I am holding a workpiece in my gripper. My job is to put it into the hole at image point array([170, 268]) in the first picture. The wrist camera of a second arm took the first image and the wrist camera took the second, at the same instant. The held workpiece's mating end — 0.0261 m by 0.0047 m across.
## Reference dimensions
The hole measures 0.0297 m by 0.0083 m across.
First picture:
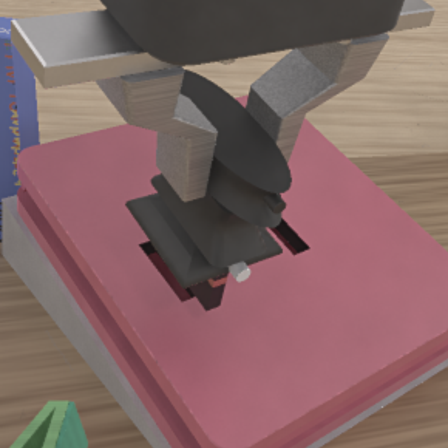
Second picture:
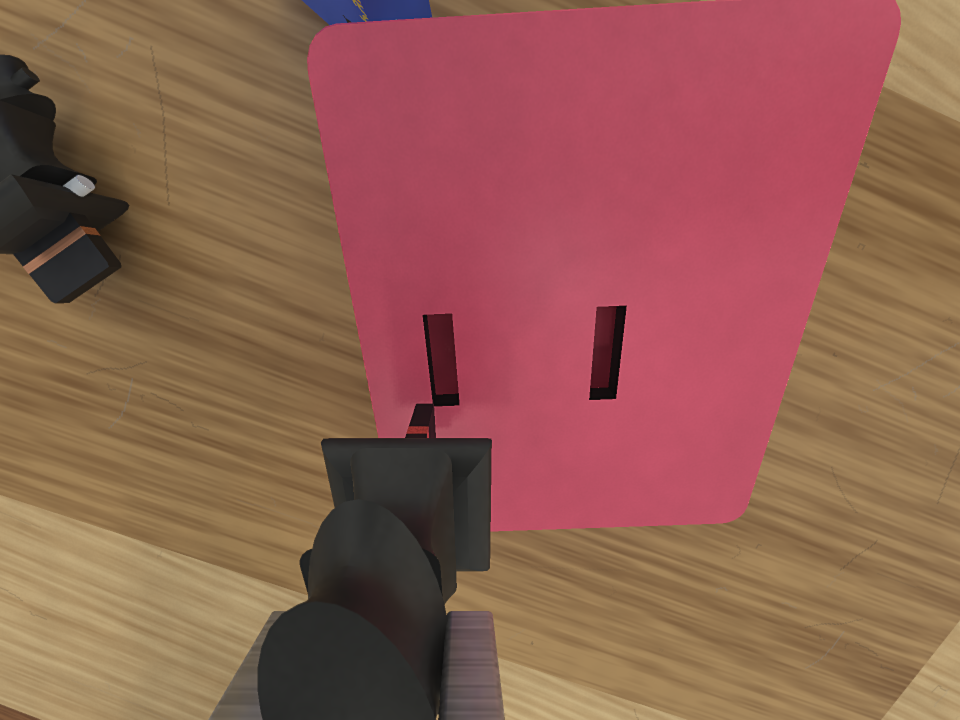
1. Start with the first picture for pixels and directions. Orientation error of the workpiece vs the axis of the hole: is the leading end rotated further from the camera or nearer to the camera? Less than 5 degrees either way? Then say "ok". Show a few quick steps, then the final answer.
If it were straight, the workpiece would be seen about 42° from end-on
It's seen about 42° from end-on
Its back end leans 42 - 42 = 0°
=> ok
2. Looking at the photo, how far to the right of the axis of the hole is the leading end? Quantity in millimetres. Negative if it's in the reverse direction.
8.3
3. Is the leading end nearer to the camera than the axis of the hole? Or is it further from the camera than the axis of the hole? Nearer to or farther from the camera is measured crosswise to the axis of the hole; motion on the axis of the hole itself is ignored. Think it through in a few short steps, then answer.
The first picture: leading end at (192, 281), hole at (170, 268)
The second picture: leading end at (428, 441), hole at (442, 362)
Let g be the gap along the axis, d the offset away from the first picture's camera, and s the offset to the right in the first picture
s ≈ 8.3 mm
In the first picture it looks -3.1 mm out along the axis: 0.68 g + 0.73 d - 0.02 s = -3.1
In the second picture it looks 22.6 mm out along the axis: 0.42 g - 0.84 d + 0.34 s = 22.6
Solving: g = 13.6 mm, d = -16.7 mm
=> nearer
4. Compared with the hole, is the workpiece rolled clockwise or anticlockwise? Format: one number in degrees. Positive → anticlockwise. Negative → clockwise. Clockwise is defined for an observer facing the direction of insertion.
-3
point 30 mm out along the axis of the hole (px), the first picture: (181, 205)
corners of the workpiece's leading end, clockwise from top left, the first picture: (168, 257), (180, 253), (218, 306), (206, 311)
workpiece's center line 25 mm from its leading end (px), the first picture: (204, 226)
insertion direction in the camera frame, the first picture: [-0.24, 0.77, 0.59]
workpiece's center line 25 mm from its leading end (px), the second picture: (413, 511)
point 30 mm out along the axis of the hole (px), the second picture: (428, 418)
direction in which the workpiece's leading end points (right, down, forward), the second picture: [0.00, -0.40, 0.92]
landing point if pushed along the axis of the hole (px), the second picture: (434, 415)
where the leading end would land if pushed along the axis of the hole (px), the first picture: (187, 309)
